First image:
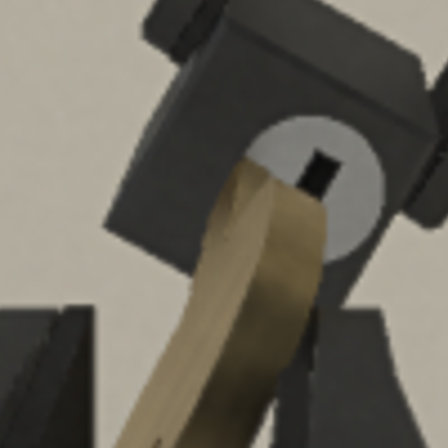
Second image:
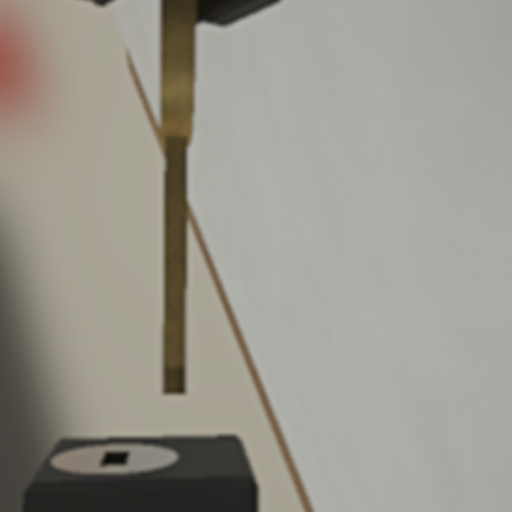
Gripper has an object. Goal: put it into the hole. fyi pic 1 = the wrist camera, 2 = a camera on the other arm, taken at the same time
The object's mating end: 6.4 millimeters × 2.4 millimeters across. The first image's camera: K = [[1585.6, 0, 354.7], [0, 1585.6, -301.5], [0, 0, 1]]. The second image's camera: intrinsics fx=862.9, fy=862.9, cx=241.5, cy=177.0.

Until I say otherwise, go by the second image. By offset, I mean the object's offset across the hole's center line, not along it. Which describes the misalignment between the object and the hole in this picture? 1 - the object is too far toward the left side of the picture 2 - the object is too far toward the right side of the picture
2

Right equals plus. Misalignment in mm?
6 mm

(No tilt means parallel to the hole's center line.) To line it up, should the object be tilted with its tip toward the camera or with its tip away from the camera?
Tilt it 2° with its tip away from the camera.
